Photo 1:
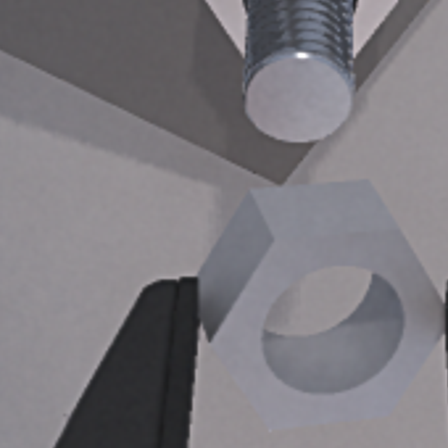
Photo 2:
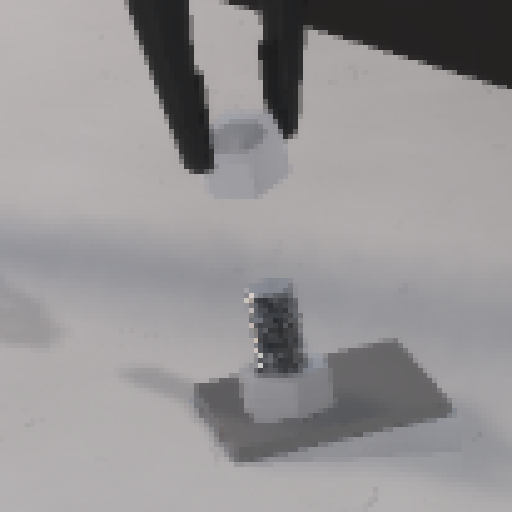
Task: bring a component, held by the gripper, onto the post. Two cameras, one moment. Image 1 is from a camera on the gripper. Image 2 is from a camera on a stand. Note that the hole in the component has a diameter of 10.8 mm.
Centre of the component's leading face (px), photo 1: (305, 275)
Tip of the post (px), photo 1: (298, 100)
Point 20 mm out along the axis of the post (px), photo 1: (295, 252)
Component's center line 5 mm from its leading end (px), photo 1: (321, 307)
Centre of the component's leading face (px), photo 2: (245, 174)
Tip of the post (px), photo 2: (268, 285)
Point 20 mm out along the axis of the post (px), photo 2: (251, 185)
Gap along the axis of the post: 23 mm
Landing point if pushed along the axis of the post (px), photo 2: (265, 287)
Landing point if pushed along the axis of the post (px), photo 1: (307, 102)

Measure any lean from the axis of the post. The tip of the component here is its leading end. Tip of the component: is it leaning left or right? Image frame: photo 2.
Right.

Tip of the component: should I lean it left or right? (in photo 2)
Left.

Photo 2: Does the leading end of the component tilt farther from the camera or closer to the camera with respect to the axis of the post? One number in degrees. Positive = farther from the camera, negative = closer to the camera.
19

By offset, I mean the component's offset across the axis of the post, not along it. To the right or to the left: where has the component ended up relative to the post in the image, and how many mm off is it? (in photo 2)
To the left, 1 mm

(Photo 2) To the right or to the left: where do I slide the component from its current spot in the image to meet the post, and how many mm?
To the right, 1 mm

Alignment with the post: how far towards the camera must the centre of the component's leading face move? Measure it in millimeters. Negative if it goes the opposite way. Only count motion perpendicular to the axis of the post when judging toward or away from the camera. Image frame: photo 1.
0

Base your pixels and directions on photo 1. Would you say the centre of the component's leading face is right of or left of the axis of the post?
Right

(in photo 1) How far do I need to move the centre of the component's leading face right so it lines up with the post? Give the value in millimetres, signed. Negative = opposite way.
-1
